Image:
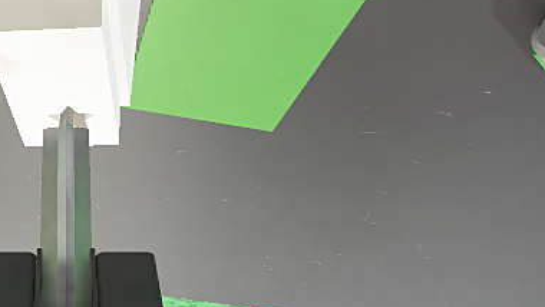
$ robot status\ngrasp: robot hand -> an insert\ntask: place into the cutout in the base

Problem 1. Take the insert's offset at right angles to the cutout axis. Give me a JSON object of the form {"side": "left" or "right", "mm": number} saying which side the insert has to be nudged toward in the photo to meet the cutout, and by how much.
{"side": "right", "mm": 1.2}

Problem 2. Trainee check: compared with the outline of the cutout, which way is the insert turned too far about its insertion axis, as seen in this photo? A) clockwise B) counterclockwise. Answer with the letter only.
A

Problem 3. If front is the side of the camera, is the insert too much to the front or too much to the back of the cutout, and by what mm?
Too much to the front, 18.1 mm.

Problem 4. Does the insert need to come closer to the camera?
No.

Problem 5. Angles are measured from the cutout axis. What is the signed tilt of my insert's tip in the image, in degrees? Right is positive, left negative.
-3°
